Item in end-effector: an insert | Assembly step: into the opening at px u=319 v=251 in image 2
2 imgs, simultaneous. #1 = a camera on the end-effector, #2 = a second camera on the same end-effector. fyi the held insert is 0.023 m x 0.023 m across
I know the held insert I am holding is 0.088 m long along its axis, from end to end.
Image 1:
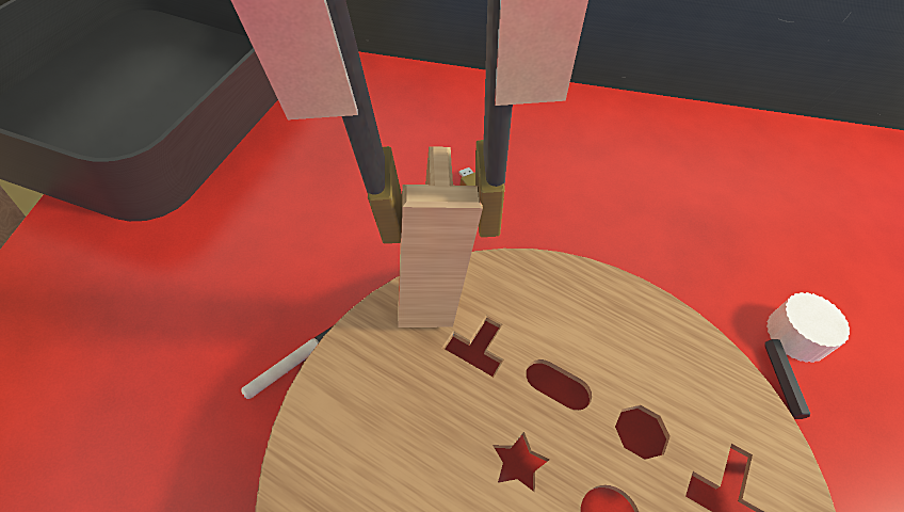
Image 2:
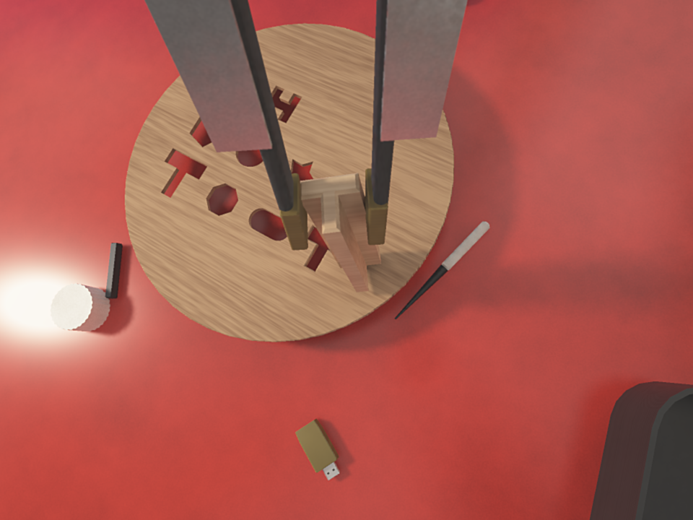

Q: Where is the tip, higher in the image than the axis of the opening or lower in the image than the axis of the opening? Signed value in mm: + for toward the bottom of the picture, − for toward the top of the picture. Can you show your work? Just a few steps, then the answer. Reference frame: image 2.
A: Tip at (361, 272), opening at (319, 251)
Gap along the axis ≈ 4.0 mm
Pushed straight in, it lands at (362, 273)
Its miss has a component of 24.0 px toward the bottom of the picture
Scale that way ≈ 1.69 px/mm
Offset = 24.0 / 1.69 = 14.2 mm
Final answer: +14.2
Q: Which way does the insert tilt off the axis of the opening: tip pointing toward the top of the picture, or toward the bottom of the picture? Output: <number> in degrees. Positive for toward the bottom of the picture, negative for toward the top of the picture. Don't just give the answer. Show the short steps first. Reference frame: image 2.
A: Tip at (361, 272)
50 mm back along its center line: (346, 239)
If it were straight, that would be at (347, 250)
The difference has a component of 11.0 px toward the top of the picture
At about 2.15 px/mm, that's 11.0 / 2.15 = 5.1 mm
Its upper end leans asin(5.1 / 50) = 6° that way, so its tip points toward the bottom of the picture
Final answer: +6
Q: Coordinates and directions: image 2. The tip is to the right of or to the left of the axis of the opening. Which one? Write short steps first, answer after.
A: Tip at (361, 272), opening at (319, 251)
Gap along the axis ≈ 4.0 mm
Pushed straight in, it lands at (362, 273)
Its miss has a component of 42.4 px to the right
Scale that way ≈ 1.71 px/mm
Offset = 42.4 / 1.71 = 24.8 mm
Final answer: right
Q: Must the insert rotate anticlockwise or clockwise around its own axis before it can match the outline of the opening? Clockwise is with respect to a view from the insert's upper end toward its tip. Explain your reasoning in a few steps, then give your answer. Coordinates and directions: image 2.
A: Across its tip, its midline runs from (343, 274) to (379, 270)
Matched to the opening, that would run from (345, 264) to (377, 280)
So it's rolled about 34° anticlockwise
Final answer: clockwise
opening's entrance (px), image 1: (481, 340)
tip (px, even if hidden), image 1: (424, 303)
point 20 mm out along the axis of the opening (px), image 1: (487, 316)
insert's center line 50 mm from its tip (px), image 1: (432, 241)
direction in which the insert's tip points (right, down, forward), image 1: [-0.10, 0.51, 0.85]
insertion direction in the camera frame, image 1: [-0.09, 0.60, 0.80]
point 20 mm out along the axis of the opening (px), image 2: (311, 242)
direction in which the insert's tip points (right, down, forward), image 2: [0.17, 0.32, 0.93]
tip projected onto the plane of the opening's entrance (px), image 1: (424, 308)
